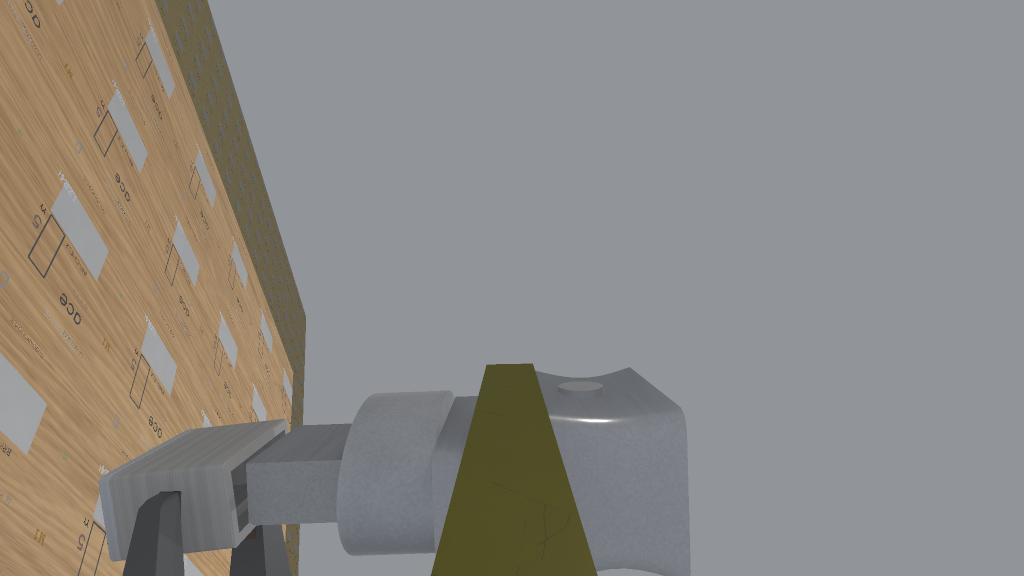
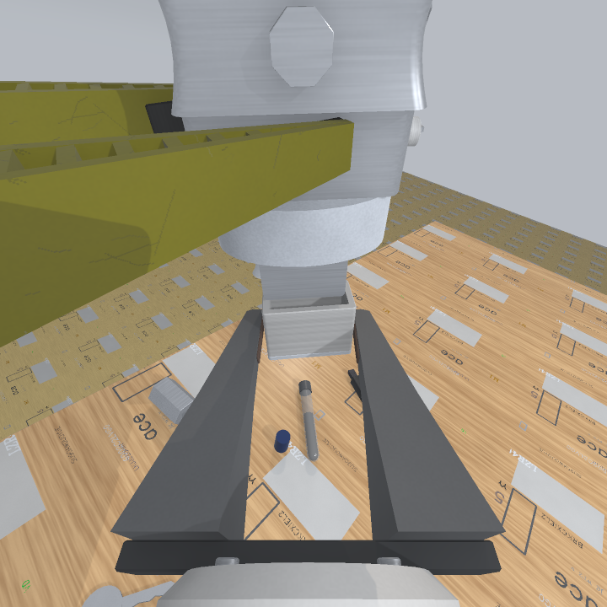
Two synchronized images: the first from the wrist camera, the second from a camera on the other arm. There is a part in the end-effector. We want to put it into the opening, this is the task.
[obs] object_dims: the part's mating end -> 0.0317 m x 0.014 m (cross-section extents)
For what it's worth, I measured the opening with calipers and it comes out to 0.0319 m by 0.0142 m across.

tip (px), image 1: [274, 470]
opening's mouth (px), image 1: [264, 475]
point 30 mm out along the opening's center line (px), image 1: [382, 462]
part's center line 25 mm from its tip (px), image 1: [374, 466]
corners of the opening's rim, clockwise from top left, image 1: [230, 471], [284, 429], [291, 478], [239, 532]
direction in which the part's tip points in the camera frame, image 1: [-1.00, 0.04, 0.00]
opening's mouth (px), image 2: [307, 295]
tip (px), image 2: [303, 286]
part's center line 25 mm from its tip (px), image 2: [302, 234]
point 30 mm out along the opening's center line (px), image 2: [306, 229]
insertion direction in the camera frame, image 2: [0.01, 0.77, 0.64]
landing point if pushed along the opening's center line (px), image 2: [303, 293]
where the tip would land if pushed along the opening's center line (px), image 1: [261, 471]

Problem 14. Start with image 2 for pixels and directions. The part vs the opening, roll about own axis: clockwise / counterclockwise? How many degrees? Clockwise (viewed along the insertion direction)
1 degree clockwise

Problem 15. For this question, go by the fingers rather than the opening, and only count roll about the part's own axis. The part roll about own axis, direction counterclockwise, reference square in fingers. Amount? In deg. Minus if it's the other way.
-26

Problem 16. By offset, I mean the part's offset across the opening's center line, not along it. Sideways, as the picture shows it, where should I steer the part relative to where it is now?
Further right

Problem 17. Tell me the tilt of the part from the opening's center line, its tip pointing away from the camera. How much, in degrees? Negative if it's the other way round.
4

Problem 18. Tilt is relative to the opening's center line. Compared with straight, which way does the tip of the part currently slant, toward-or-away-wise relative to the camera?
Away from the camera

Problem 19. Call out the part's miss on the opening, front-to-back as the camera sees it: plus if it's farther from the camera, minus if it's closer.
+1 mm

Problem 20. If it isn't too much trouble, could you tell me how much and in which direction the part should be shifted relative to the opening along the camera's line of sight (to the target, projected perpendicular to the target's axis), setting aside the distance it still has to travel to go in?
1 mm toward the camera
